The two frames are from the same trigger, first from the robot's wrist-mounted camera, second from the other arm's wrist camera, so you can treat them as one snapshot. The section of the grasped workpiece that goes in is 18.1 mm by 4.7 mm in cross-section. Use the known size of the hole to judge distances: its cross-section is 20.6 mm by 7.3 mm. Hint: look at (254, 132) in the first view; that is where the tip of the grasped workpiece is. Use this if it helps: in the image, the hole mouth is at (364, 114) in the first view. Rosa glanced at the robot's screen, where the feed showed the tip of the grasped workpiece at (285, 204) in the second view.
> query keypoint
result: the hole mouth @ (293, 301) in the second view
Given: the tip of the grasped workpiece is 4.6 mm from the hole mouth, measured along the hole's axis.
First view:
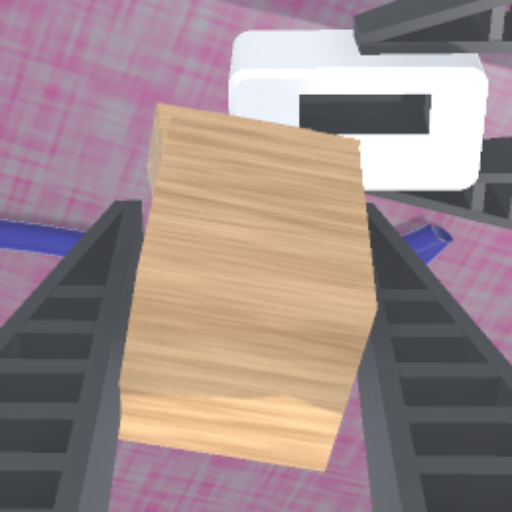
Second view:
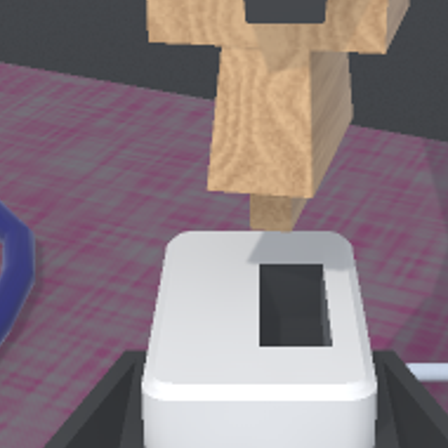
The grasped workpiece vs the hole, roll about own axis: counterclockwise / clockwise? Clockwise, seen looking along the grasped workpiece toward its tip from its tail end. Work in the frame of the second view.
Clockwise

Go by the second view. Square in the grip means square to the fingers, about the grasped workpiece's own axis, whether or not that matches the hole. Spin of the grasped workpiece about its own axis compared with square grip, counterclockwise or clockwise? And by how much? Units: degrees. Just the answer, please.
Clockwise, 10°

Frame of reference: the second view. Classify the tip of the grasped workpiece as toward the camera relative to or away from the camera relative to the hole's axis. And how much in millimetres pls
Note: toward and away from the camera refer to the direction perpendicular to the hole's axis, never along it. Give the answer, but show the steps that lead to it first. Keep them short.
The second view: tip at (285, 204), hole at (293, 301)
The first view: tip at (254, 132), hole at (364, 114)
Let g be the gap along the axis, d the offset away from the second view's camera, and s the offset to the right in the second view
s ≈ -1.0 mm
In the second view it looks 11.5 mm out along the axis: 0.91 g + 0.43 d = 11.5
In the first view it looks -17.1 mm across the axis (right is positive): -0.99 d + 0.17 s = -17.1
Solving: g = 4.6 mm, d = 17.1 mm
Answer: Away, 17.1 mm
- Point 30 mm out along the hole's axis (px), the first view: (378, 222)
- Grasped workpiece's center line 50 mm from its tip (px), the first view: (239, 350)
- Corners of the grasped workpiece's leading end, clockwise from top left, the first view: (201, 109), (311, 129), (305, 154), (197, 134)
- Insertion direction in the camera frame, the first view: [0.03, -0.51, 0.86]
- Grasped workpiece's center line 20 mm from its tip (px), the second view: (287, 35)
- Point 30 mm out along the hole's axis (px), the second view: (296, 19)
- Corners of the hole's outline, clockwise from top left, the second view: (259, 263), (322, 263), (332, 346), (259, 346)
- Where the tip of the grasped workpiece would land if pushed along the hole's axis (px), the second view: (285, 240)
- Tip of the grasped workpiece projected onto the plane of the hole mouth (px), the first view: (255, 118)
